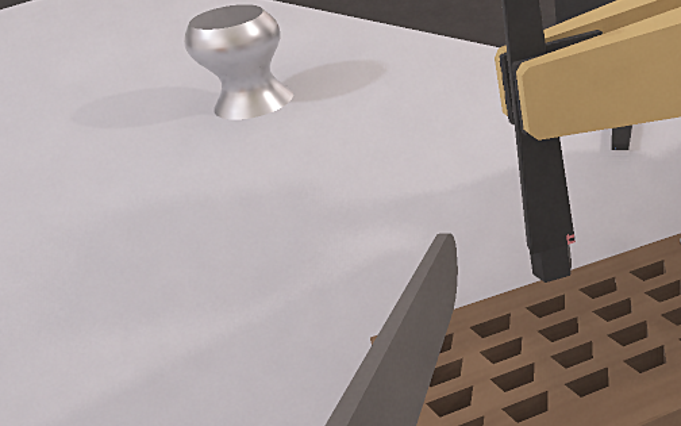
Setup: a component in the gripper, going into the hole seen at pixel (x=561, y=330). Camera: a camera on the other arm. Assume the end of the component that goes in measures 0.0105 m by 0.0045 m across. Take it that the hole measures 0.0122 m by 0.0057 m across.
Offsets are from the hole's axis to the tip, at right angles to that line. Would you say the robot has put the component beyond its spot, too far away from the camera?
No
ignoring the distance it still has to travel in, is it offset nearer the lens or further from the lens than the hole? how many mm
nearer the lens, 4.5 mm
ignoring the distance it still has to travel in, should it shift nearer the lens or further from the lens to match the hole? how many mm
further from the lens, 4.5 mm
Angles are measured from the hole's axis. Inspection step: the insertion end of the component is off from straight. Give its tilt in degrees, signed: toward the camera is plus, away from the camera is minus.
5°
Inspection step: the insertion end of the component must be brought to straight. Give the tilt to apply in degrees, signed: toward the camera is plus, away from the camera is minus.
-5°
